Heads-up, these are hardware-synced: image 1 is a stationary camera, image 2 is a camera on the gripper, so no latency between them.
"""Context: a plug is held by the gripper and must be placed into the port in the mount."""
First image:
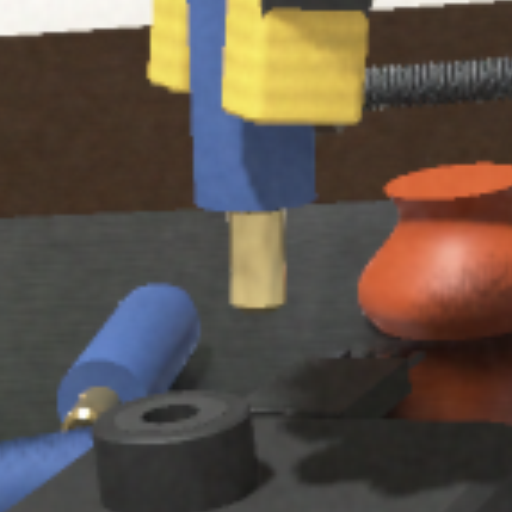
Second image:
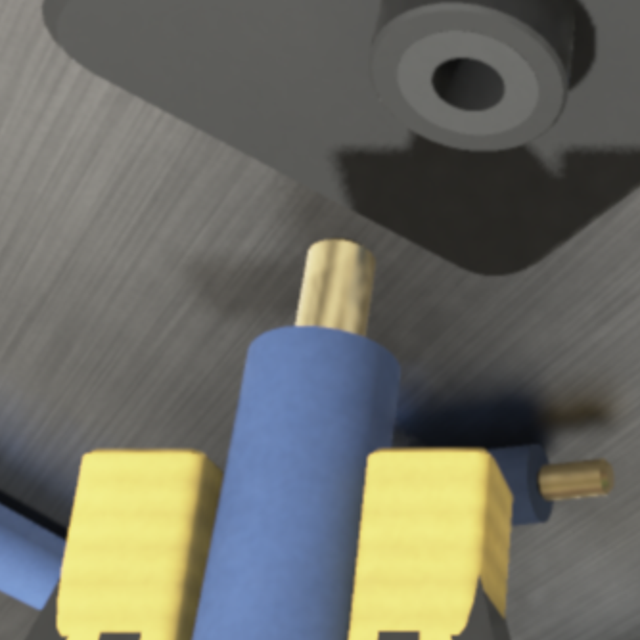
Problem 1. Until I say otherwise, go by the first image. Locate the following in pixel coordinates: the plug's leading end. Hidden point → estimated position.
(259, 309)
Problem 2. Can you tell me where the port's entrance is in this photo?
(170, 414)
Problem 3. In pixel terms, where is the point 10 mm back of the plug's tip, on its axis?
(255, 210)
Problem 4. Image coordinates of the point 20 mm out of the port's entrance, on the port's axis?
(146, 226)
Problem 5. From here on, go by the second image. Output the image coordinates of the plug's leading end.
(343, 250)
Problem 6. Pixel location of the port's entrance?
(468, 84)
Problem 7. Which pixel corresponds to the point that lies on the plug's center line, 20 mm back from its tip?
(309, 465)
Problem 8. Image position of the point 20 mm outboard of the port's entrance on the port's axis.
(438, 270)
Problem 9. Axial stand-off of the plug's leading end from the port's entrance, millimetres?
12.0 mm
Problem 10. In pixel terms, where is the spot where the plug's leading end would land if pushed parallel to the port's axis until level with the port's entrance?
(365, 145)
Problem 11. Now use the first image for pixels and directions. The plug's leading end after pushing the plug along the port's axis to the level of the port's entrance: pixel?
(272, 423)
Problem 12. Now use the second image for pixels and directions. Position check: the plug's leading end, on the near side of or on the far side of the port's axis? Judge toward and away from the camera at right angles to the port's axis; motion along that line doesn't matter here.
far side
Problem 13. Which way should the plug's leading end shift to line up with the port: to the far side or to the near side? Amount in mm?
near side, 10.2 mm
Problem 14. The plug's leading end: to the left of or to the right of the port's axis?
left
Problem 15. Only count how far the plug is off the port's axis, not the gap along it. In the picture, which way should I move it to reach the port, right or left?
right
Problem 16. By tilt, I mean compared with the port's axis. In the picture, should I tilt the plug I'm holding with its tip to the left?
No
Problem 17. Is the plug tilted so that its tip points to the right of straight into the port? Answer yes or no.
no
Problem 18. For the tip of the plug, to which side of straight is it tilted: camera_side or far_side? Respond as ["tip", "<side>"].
["tip", "camera_side"]
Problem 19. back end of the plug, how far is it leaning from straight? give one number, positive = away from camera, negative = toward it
+4.7°
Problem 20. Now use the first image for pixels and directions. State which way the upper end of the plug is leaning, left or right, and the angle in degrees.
Right, 4.7 degrees
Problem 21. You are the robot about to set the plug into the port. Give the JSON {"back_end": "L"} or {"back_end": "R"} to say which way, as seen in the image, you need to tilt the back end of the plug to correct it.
{"back_end": "L"}
